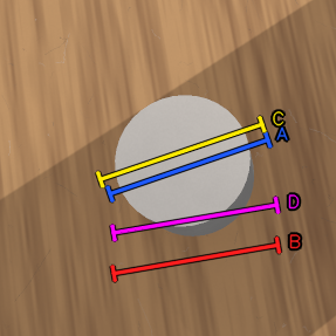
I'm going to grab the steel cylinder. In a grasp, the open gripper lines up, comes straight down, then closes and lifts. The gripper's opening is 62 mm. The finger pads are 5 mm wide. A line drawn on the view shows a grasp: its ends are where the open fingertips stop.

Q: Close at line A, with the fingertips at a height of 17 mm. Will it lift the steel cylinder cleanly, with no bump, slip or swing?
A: Yes.
